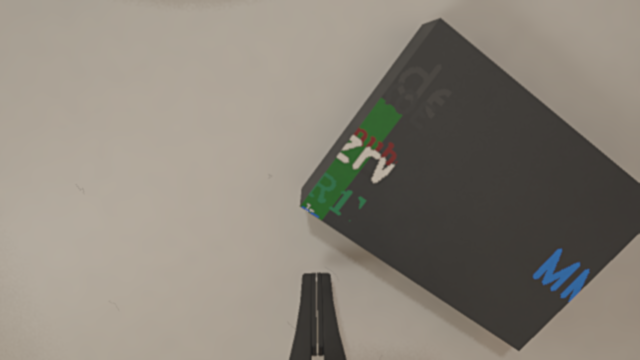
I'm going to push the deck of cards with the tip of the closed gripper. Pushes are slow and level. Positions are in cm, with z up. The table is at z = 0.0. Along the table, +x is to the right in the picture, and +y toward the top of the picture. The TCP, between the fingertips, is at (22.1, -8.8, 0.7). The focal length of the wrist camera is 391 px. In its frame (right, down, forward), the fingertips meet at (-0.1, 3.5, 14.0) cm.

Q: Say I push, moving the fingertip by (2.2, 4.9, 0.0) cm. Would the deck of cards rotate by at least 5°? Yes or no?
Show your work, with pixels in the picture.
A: The push goes from (316, 277) to (383, 142).
In the picture, it goes mostly up.
The center of mass is at (473, 196).
The push's line passes left of the center of mass.
Pushing up, left of the center of mass, turns it clockwise.
Answer: Yes
